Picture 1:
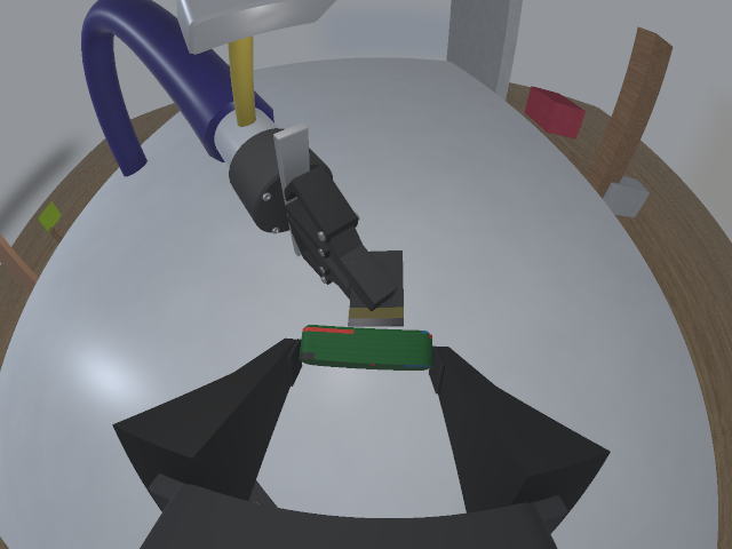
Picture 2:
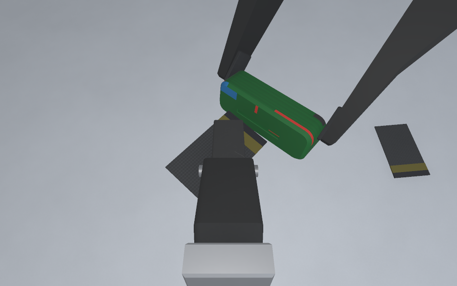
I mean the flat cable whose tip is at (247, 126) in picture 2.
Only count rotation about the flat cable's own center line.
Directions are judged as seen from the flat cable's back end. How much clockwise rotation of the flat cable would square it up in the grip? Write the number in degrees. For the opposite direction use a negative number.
-14.3
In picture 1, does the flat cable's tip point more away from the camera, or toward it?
toward
